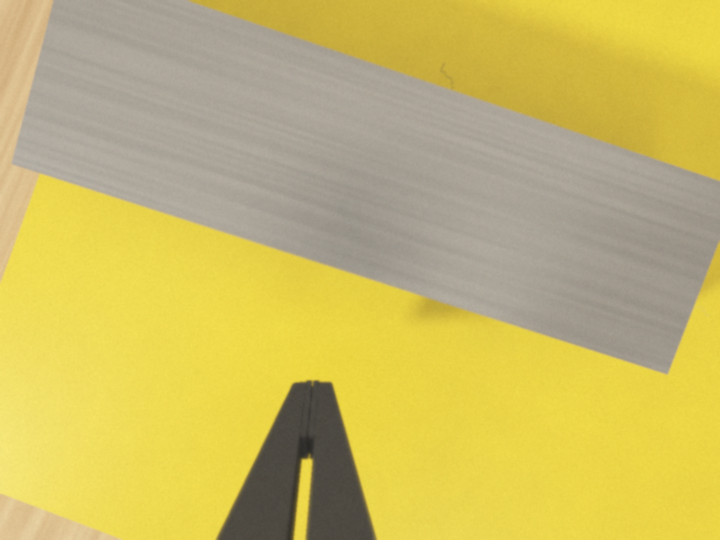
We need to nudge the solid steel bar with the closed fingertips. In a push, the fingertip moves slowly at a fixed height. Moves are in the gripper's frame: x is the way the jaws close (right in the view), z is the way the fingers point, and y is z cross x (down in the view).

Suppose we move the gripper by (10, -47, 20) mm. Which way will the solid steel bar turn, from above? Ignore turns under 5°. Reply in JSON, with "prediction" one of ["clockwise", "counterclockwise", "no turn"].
{"prediction": "clockwise"}
